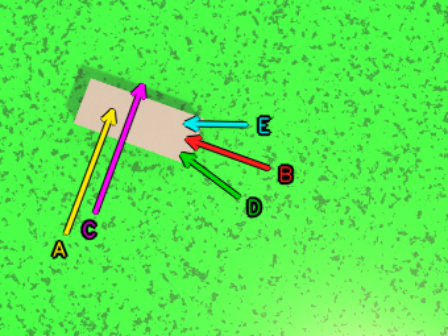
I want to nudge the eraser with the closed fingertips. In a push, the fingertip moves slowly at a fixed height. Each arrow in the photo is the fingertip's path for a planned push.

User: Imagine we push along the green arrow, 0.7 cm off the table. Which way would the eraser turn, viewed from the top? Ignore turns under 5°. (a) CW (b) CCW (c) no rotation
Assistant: c

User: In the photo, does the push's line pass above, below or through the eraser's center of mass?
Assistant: Through it

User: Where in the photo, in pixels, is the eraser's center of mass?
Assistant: (139, 122)

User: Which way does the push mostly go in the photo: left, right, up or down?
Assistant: left

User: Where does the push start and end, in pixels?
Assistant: From (238, 196) to (182, 154)
